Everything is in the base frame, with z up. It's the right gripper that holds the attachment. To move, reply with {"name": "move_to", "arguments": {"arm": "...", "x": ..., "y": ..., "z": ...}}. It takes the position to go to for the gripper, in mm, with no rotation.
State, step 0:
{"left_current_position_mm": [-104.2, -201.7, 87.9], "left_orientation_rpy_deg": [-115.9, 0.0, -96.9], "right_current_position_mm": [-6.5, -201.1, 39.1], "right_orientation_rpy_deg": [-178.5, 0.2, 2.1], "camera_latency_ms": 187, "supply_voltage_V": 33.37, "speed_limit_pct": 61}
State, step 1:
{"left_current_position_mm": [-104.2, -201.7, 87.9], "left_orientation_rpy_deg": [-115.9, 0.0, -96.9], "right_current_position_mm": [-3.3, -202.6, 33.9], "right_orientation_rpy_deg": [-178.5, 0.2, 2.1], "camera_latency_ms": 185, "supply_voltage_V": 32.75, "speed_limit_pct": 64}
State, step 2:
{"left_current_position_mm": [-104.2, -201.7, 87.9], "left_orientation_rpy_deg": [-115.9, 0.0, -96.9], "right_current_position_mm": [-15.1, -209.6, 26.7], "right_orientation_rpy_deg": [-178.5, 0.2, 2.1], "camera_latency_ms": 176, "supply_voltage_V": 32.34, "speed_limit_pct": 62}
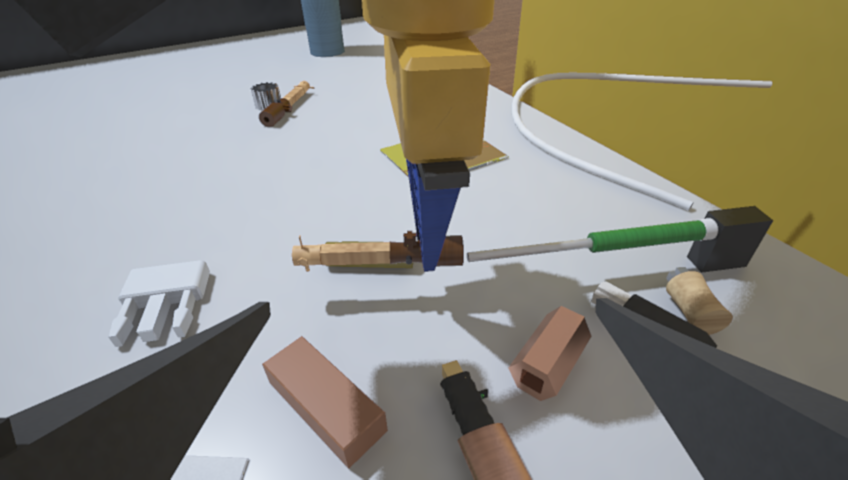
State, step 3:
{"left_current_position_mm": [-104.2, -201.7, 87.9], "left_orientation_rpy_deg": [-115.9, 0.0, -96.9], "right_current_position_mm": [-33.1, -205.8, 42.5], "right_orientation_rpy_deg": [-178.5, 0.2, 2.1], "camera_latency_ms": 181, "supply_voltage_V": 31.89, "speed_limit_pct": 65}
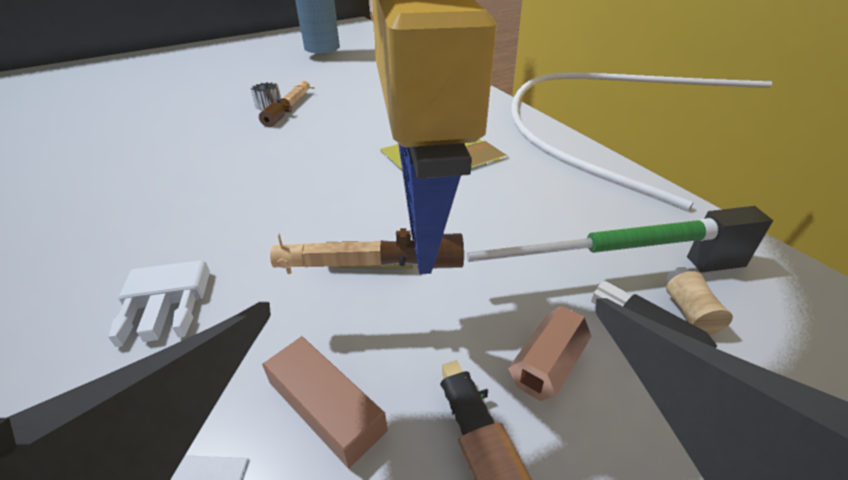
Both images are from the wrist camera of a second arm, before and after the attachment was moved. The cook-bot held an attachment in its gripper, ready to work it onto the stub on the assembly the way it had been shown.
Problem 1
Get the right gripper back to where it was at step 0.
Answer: {"name": "move_to", "arguments": {"arm": "right", "x": -6.5, "y": -201.1, "z": 39.1}}
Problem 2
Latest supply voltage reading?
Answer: 31.89 V
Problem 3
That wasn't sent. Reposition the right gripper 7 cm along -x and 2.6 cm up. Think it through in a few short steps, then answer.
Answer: Now at [-33.1, -205.8, 42.5]
Move by [-70.0, 0.0, 26.0]
x: -33.1 - 70.0 = -103.1
y: -205.8 + 0.0 = -205.8
z: 42.5 + 26.0 = 68.5
=> {"name": "move_to", "arguments": {"arm": "right", "x": -103.1, "y": -205.8, "z": 68.5}}
